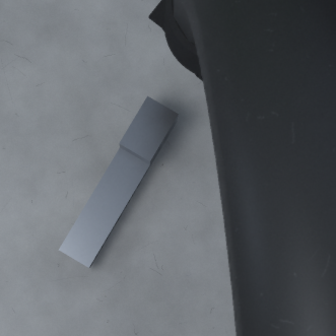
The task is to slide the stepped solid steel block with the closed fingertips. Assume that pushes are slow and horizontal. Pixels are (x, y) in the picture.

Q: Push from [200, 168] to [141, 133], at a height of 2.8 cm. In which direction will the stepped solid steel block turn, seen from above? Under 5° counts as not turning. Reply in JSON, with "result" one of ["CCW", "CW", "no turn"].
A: {"result": "CCW"}
